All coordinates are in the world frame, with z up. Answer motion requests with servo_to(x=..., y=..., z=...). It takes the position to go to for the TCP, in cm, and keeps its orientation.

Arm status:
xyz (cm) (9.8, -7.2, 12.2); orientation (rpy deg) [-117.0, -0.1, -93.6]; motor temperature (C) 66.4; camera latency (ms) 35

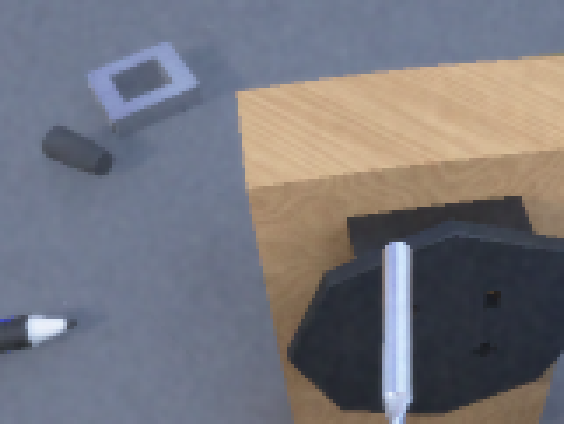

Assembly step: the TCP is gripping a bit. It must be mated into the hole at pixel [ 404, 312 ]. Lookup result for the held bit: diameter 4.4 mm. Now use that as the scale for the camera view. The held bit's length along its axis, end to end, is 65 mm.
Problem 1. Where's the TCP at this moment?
(9.8, -7.2, 12.2)
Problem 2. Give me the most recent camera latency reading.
35 ms
